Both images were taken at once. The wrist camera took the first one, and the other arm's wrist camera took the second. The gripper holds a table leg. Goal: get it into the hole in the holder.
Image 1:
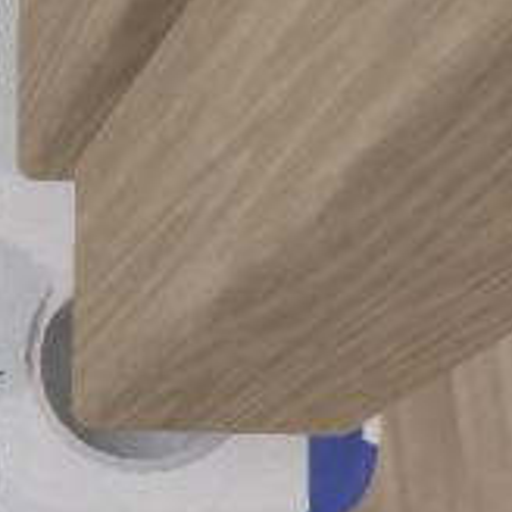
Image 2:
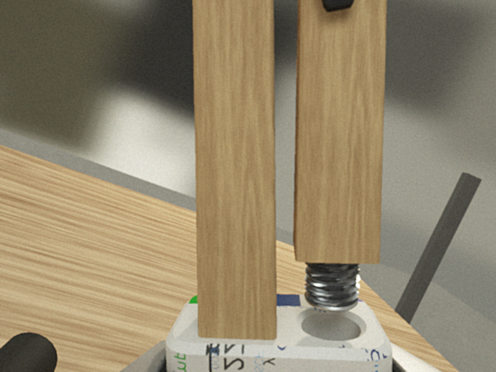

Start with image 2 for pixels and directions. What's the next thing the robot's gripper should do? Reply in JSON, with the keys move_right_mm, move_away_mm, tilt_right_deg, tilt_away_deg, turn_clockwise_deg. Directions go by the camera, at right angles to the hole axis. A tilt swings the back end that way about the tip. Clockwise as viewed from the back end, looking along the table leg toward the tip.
{"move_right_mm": 0.0, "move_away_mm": -0.3, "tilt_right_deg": 0, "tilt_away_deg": 0, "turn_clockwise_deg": 0}
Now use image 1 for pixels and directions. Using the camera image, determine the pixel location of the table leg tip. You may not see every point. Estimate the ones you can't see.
[165, 340]
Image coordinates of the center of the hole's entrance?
[142, 359]
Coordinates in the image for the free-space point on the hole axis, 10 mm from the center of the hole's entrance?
[172, 330]
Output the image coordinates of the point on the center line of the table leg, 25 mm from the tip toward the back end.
[255, 256]
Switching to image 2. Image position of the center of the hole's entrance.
[330, 322]
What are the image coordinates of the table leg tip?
[330, 300]
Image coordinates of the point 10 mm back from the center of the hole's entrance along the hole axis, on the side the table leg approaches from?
[331, 289]
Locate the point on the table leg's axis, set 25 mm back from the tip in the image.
[332, 217]
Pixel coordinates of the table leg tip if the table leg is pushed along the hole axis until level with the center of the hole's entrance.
[330, 321]
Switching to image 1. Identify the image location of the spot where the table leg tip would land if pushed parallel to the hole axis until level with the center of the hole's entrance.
[145, 359]
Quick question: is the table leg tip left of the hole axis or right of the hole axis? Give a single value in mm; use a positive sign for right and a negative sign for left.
0.3
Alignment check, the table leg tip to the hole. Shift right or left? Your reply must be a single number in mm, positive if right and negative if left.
-0.3
